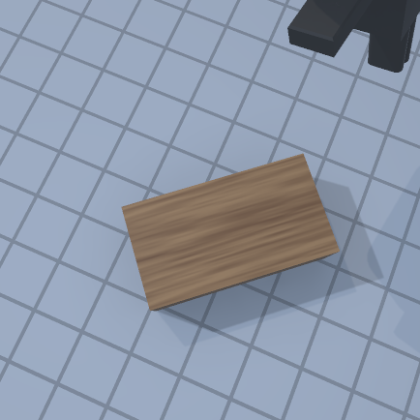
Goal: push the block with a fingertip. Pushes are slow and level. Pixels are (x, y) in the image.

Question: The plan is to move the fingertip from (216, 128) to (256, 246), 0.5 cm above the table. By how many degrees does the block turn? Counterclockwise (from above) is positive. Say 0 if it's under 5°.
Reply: -35
